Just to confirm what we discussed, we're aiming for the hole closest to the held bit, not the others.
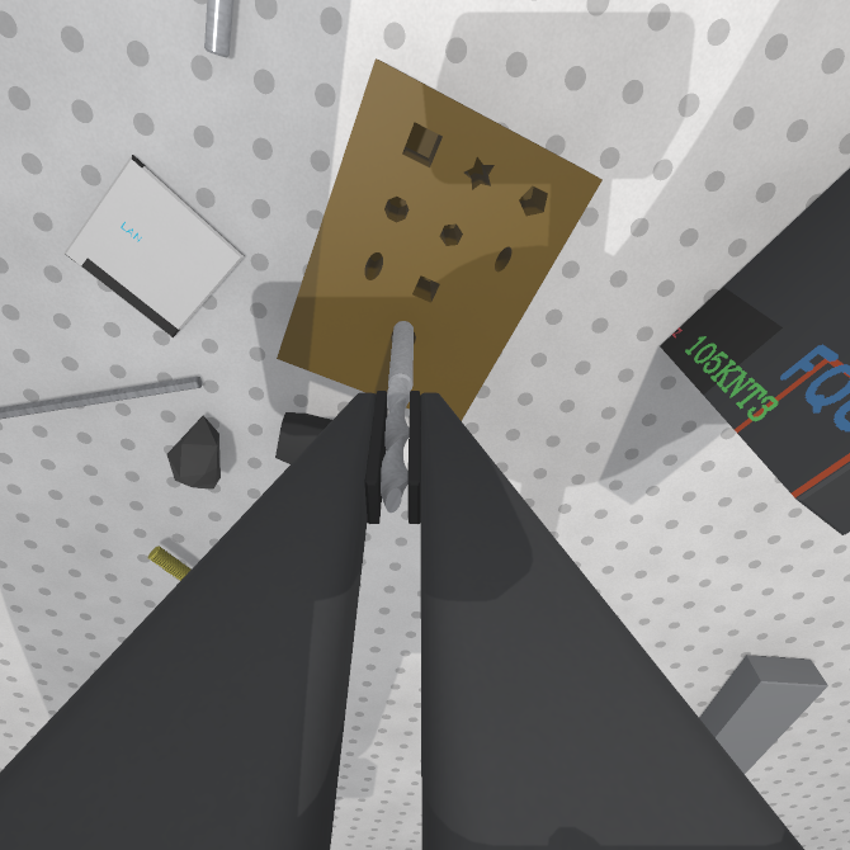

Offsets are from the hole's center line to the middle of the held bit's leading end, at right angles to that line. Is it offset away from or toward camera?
Toward
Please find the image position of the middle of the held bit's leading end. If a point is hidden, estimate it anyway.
(403, 329)
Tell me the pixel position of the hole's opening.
(403, 337)
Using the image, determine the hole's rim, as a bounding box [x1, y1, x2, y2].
[391, 326, 415, 349]
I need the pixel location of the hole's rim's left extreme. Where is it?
(391, 337)
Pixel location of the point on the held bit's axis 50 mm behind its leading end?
(397, 441)
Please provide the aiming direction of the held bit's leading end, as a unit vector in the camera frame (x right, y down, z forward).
[0.00, -0.55, 0.83]
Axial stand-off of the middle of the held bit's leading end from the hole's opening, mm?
1 mm
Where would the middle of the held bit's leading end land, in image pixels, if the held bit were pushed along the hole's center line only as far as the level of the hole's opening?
(403, 327)
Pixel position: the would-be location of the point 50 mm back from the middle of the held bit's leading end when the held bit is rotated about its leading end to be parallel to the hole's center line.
(397, 441)
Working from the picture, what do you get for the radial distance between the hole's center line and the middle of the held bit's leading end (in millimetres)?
3 mm
